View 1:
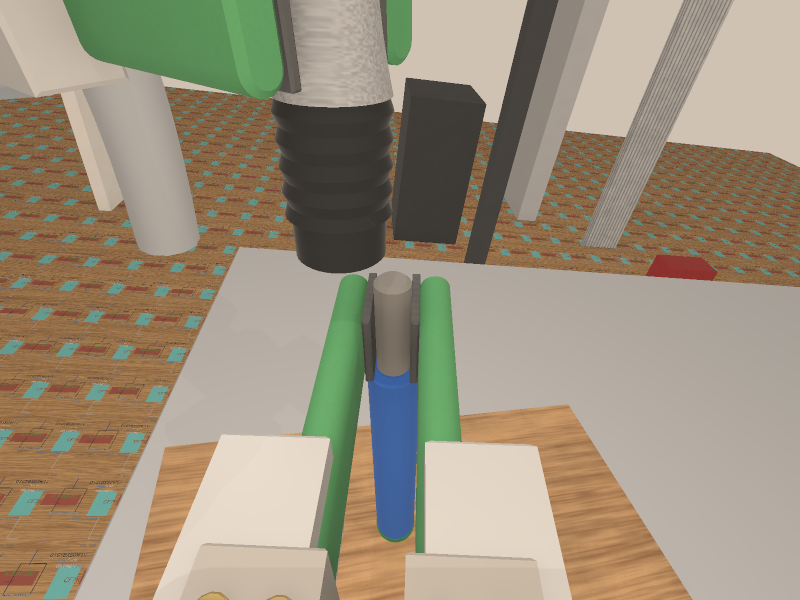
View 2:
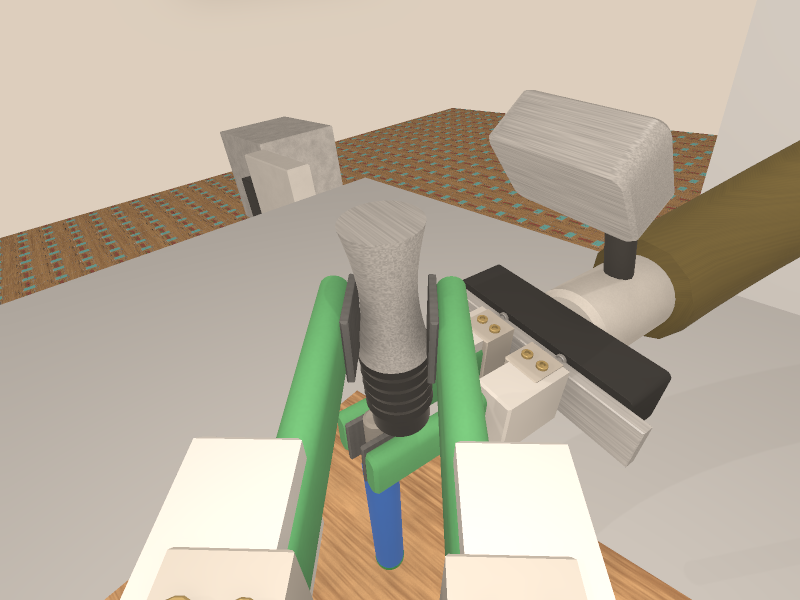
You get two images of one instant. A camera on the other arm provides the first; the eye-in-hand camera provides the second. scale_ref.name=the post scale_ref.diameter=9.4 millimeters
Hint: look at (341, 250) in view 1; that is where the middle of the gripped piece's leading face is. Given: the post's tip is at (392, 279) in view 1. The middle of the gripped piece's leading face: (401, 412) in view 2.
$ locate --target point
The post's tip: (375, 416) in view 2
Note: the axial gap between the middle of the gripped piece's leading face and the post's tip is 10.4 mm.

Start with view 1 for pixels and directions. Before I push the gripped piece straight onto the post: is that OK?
No. Move the gripped piece 11.2 mm right and 3.1 mm farther from the camera. Then guide it straight on.
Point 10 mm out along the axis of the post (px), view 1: (392, 242)
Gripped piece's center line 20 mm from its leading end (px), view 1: (336, 158)
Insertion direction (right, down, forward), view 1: [0.00, 0.79, 0.61]
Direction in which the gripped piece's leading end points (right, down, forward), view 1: [-0.03, 0.81, 0.59]
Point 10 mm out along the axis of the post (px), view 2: (373, 398)
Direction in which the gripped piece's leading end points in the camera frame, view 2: [0.07, 0.78, 0.62]
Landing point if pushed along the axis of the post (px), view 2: (402, 430)
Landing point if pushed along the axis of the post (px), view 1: (345, 289)
